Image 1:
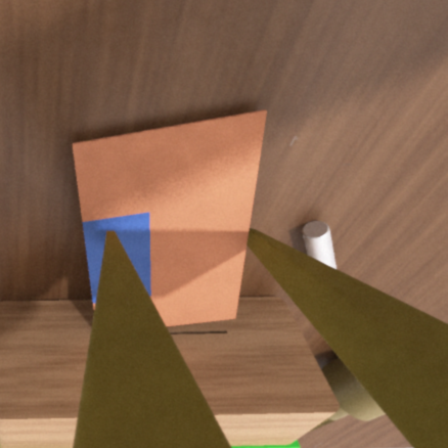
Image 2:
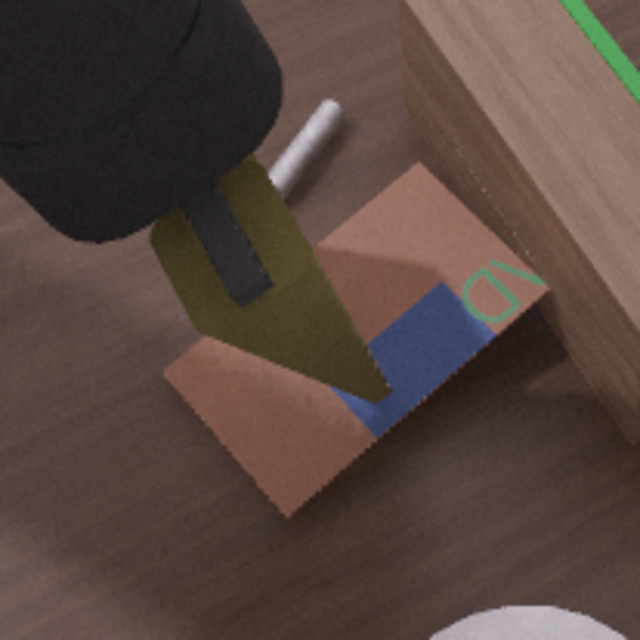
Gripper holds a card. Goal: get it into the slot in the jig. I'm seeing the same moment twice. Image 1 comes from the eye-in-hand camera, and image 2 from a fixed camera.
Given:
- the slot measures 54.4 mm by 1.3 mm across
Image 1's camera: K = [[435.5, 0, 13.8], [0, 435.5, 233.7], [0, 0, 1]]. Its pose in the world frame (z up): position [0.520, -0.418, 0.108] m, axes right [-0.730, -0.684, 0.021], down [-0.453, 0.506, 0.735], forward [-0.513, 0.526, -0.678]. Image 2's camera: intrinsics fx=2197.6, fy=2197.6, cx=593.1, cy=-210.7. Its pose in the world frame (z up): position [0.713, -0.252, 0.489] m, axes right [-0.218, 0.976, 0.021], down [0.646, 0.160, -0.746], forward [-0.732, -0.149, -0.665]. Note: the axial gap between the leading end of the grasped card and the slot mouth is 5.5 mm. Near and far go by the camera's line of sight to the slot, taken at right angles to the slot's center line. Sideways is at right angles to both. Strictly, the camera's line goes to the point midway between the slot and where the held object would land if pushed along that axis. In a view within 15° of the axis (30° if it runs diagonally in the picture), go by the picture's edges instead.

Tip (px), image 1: (164, 326)
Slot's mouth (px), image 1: (161, 333)
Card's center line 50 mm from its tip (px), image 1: (165, 227)
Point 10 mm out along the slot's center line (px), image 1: (167, 320)
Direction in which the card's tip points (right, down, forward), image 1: [0.20, 0.78, 0.59]
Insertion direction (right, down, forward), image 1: [0.00, 0.68, 0.73]
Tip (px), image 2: (483, 223)
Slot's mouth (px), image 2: (501, 215)
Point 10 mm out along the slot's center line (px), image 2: (468, 230)
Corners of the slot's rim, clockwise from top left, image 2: (455, 146), (550, 285), (550, 288), (455, 149)
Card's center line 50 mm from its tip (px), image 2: (335, 348)
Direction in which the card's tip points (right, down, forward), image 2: [0.74, -0.56, 0.38]
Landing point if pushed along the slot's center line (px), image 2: (501, 215)
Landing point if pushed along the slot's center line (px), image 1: (161, 333)

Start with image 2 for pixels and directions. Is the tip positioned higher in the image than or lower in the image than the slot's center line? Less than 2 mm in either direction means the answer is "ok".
ok

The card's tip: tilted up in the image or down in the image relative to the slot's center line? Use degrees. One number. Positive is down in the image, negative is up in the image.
-15

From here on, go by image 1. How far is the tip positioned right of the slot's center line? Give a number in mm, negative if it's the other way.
0.0
